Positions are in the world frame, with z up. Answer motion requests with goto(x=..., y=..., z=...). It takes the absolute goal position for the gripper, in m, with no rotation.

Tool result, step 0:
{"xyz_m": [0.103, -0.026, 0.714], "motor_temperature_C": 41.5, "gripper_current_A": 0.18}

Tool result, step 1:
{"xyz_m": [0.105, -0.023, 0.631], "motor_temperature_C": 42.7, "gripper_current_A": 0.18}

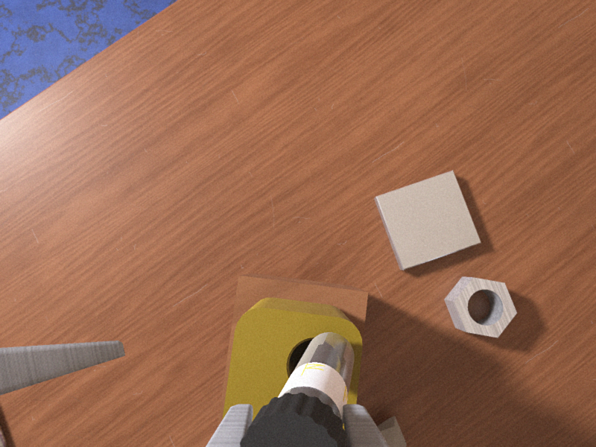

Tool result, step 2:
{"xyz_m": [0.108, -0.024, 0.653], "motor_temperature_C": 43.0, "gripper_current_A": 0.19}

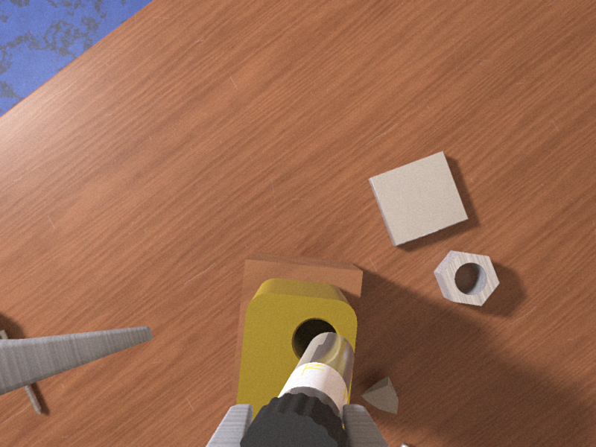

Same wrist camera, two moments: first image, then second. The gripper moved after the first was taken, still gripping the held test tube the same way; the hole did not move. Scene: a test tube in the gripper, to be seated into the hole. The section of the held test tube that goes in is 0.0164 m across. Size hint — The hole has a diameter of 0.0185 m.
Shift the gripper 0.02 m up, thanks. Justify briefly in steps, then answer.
Now at [0.108, -0.024, 0.653]
Move by [0.000, 0.000, 0.020]
x: 0.108 + 0.000 = 0.108
y: -0.024 + 0.000 = -0.024
z: 0.653 + 0.020 = 0.673
Answer: goto(x=0.108, y=-0.024, z=0.673)
